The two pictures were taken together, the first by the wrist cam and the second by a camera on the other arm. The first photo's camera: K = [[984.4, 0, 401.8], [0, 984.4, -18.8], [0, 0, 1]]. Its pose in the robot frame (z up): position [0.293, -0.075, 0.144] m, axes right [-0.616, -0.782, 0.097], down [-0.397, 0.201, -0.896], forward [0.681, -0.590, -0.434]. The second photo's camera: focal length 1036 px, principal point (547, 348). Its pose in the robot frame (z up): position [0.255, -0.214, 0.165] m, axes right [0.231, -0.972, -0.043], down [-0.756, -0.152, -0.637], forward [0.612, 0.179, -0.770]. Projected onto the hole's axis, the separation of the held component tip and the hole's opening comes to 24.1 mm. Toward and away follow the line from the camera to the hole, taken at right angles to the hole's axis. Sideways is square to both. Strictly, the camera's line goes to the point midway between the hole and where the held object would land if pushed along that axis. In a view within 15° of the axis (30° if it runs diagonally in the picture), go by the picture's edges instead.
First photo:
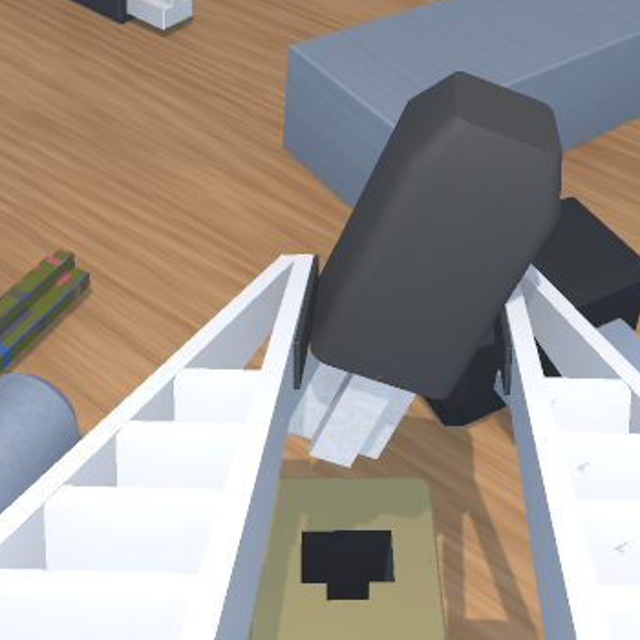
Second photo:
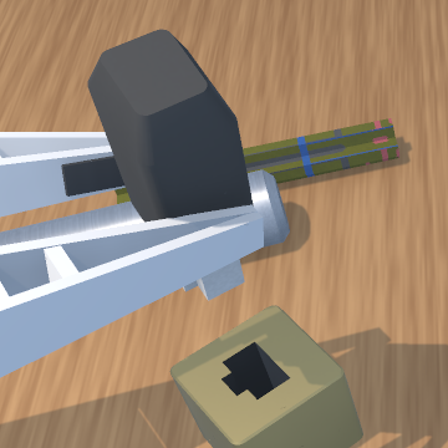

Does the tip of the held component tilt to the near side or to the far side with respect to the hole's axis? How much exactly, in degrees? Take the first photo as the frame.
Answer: 1 deg to the near side
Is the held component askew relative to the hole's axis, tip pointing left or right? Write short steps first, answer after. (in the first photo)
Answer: Tip at (332, 422)
30 mm back along its center line: (433, 241)
If it were straight, that would be at (351, 225)
The difference has a component of 84.1 px right
At about 9.34 px/mm, that's 84.1 / 9.34 = 9.0 mm
Its top leans asin(9.0 / 30) = 17° that way, so its tip points left
Answer: Left
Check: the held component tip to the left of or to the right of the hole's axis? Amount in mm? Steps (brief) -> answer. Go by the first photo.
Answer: Tip at (332, 422), hole at (347, 556)
Gap along the axis ≈ 24.1 mm
Pushed straight in, it lands at (320, 552)
Its miss has a component of 27.3 px left
Scale that way ≈ 7.67 px/mm
Offset = 27.3 / 7.67 = 3.6 mm
Answer: 3.6 mm left
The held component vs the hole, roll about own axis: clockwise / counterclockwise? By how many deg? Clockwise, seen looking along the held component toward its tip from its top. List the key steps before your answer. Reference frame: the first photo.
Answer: Across its tip, its midline runs from (287, 408) to (377, 436)
Matched to the hole, that would run from (286, 412) to (377, 433)
So it's rolled about 5° clockwise
Answer: 5 deg clockwise
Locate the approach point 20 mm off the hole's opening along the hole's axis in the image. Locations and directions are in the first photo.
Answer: (359, 450)
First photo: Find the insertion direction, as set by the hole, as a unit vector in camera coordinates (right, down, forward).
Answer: [-0.10, 0.90, 0.43]
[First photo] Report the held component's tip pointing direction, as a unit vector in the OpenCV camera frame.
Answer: [-0.39, 0.83, 0.40]
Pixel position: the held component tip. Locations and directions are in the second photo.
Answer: (209, 266)
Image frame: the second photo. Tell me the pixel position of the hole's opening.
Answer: (256, 370)
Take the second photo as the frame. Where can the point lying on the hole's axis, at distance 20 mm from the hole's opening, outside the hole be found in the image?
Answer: (224, 295)
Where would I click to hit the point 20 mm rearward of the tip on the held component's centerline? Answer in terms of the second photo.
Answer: (189, 198)
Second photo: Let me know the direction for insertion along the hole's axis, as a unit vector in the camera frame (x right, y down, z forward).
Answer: [0.04, 0.64, 0.77]
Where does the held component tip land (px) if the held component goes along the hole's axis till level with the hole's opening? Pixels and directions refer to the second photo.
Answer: (247, 357)
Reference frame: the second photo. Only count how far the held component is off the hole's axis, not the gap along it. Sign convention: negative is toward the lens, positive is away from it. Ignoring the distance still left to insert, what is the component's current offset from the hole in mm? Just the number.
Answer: 3.5
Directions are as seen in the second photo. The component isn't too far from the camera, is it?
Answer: Yes, it is.
